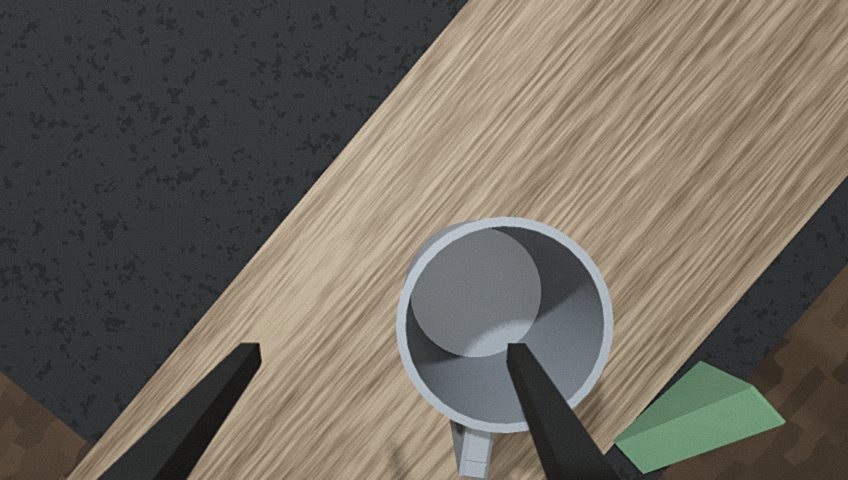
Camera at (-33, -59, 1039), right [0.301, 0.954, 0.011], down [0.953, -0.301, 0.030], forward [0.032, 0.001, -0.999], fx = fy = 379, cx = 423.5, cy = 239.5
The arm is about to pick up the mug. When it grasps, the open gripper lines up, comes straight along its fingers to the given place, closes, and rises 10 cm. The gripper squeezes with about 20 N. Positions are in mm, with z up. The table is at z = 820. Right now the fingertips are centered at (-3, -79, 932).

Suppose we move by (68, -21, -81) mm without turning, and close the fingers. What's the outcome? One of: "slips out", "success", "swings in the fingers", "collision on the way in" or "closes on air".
collision on the way in
